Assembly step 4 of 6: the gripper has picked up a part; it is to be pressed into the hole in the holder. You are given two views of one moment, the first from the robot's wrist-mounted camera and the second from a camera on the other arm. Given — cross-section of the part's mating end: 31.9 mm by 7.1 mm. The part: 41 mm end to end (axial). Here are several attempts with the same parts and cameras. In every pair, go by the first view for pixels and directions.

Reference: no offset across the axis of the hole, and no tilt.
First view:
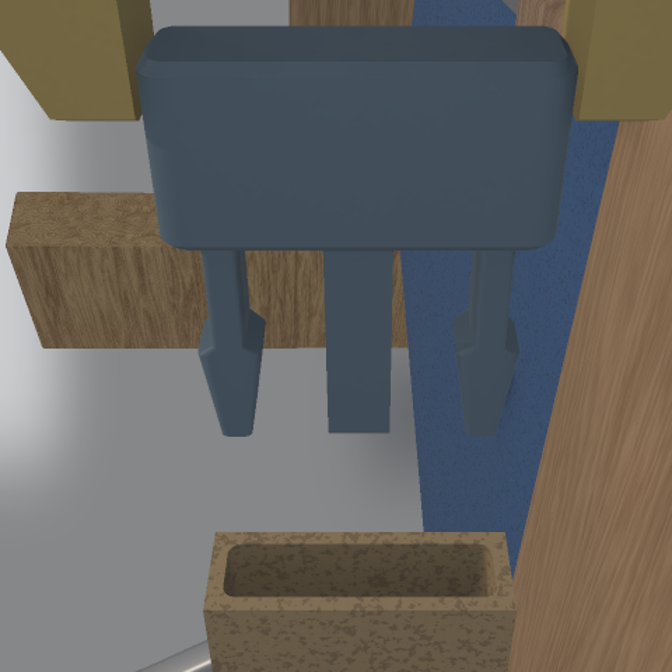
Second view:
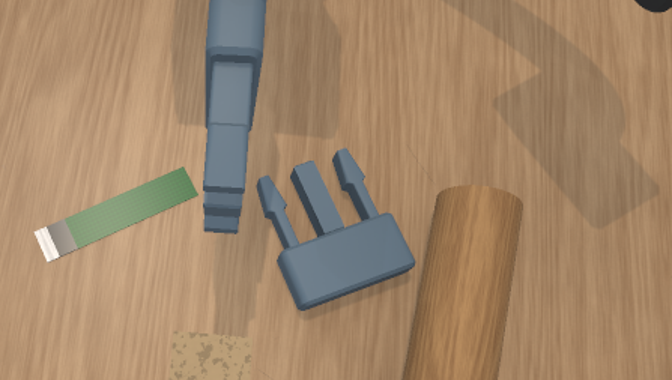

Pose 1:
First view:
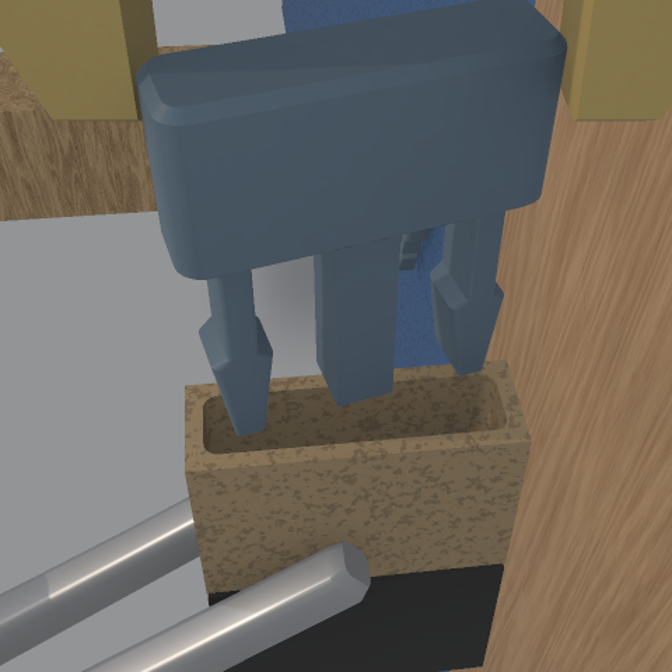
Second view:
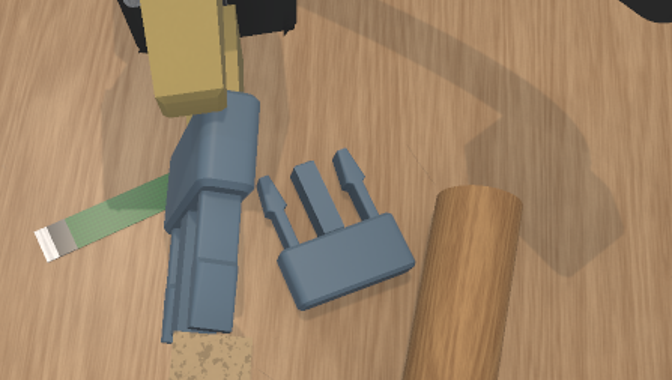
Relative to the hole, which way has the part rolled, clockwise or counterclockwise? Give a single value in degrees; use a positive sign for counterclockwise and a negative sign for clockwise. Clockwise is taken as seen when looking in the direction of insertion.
13
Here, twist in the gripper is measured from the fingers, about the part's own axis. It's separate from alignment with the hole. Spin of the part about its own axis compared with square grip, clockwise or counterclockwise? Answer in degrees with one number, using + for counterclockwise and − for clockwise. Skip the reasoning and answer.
21
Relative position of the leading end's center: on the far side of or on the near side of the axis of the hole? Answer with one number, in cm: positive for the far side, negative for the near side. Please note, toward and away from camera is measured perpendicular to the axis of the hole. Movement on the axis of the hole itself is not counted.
0.36
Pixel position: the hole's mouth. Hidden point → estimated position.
(354, 412)
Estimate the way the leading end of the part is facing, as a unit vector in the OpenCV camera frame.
[-0.02, 0.70, 0.71]
